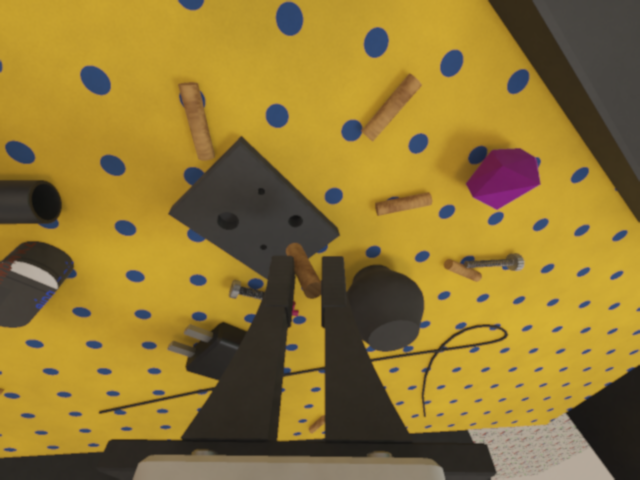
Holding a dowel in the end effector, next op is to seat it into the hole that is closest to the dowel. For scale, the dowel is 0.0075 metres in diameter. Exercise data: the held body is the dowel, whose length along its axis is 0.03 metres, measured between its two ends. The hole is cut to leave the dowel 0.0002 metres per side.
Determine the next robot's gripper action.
Tilt the dowel's rear end 12° left and 8° away from the camera, pivoting on its leading end. Shift the dowel 2 mm right and 3 mm away from the camera. Then push it straight in.
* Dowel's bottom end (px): [294, 250]
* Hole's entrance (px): [295, 221]
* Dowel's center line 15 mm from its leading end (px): [303, 268]
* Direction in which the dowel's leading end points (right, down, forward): [-0.32, -0.46, 0.83]
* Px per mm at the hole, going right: 1.9
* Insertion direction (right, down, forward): [-0.13, -0.60, 0.79]
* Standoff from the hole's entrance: 27 mm
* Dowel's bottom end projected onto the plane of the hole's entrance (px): [291, 217]
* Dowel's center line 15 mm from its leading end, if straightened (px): [296, 273]
